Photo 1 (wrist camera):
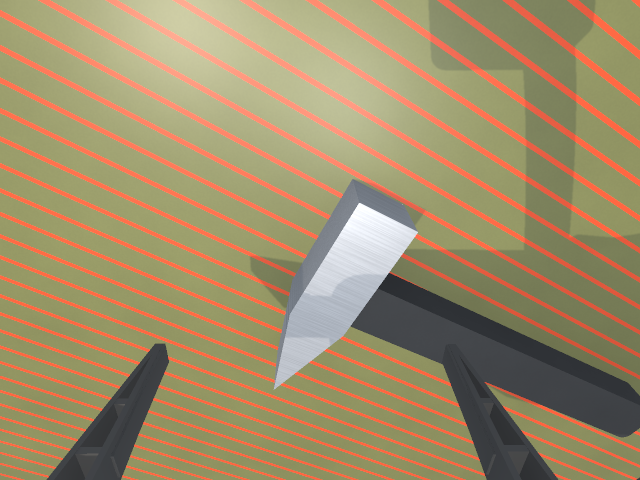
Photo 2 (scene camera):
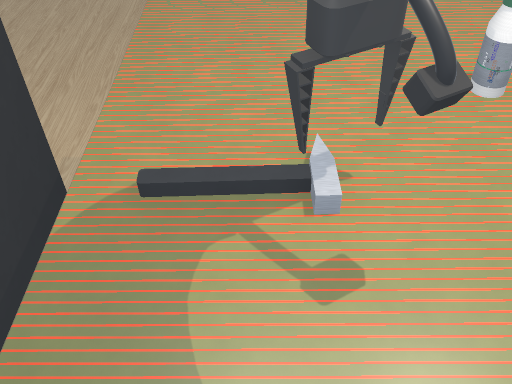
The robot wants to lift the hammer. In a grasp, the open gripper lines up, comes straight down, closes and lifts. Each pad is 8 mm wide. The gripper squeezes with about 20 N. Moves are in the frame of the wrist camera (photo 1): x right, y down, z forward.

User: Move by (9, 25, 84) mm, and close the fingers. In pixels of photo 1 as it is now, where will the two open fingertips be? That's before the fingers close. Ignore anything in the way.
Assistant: (245, 355) and (412, 356)

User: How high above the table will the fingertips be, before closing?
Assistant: 7 mm

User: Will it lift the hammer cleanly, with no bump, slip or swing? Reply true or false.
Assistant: false

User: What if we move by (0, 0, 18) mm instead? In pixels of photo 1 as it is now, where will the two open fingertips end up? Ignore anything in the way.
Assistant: (186, 338) and (428, 339)

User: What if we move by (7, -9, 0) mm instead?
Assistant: (188, 324) and (464, 325)

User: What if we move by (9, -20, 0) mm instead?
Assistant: (194, 290) and (470, 291)

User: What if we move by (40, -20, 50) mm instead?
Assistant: (300, 275) and (498, 276)
